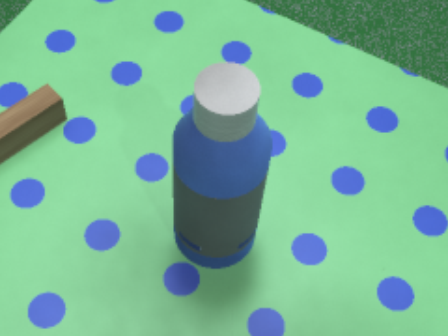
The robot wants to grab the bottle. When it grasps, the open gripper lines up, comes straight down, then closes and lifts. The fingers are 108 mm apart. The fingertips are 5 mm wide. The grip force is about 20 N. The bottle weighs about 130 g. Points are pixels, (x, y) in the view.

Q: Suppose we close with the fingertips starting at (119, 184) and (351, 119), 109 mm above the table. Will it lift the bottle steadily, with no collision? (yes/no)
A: no
